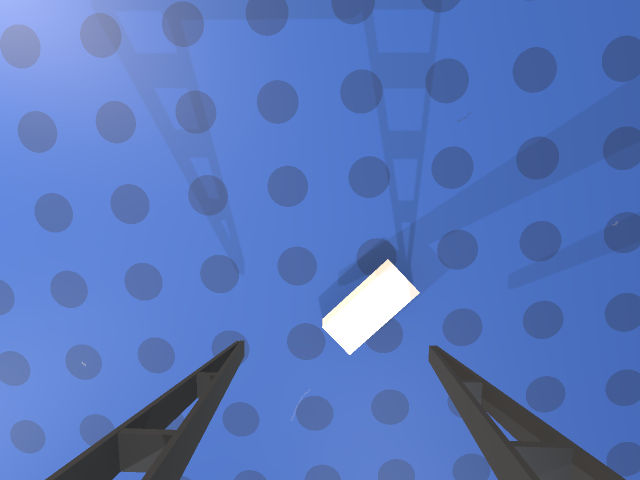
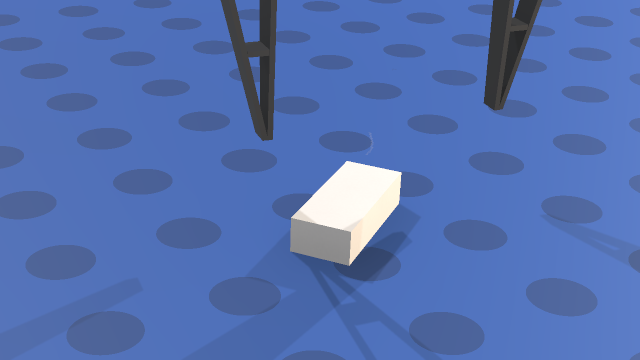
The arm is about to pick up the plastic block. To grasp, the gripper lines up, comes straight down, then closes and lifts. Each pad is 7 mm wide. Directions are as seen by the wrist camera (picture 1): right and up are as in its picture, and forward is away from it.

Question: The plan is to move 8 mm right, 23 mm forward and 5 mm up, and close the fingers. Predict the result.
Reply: It's held firmly, and lifts cleanly.

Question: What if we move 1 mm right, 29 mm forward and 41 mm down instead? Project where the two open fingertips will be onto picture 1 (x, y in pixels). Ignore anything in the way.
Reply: [258, 405] and [411, 410]
